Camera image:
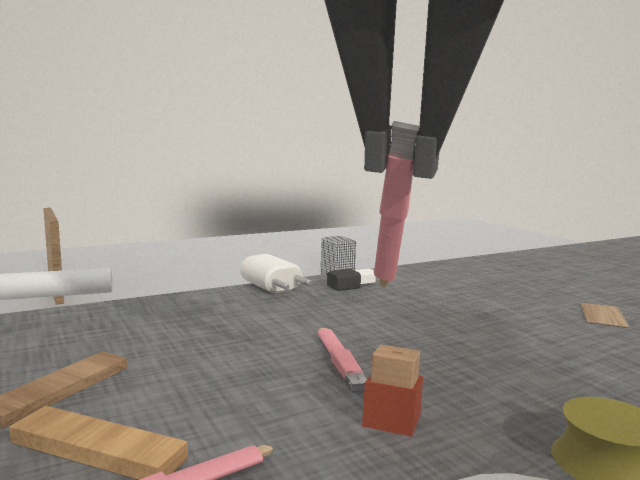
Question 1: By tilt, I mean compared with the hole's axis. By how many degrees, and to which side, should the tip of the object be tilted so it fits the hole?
3° to the right
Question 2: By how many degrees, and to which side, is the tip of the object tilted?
3° to the left
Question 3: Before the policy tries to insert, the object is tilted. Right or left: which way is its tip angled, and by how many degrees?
Left, 3 degrees
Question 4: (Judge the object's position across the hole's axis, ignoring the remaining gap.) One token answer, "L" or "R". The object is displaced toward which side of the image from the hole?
L
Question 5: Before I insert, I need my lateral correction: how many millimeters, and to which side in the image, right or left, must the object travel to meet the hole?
7 mm, right
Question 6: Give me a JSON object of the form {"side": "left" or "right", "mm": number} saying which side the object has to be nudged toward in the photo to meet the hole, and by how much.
{"side": "right", "mm": 7}
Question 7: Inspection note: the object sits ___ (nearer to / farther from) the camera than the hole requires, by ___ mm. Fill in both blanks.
Farther from, 4 mm
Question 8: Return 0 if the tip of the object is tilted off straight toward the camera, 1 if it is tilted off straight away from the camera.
1
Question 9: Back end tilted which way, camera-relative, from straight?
Toward the camera.
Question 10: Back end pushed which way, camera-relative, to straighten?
Away from the camera.
